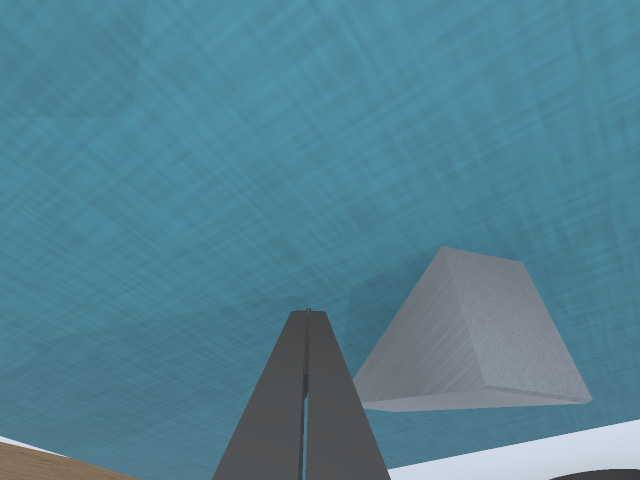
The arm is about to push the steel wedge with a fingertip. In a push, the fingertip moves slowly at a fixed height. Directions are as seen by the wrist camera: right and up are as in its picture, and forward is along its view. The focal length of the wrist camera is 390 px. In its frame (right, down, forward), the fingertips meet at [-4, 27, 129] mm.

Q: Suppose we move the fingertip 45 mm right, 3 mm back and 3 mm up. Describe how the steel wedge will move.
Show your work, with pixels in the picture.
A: The push goes from [308, 321] to [449, 314].
In the picture, it goes mostly right.
The center of mass is at [437, 359]. Projected to the push's height, it's at [433, 341].
The push's line passes above the center of mass.
Pushing right, above the center of mass, turns it clockwise.
Answer: It slides, and turns clockwise by about 20° (seen from above).
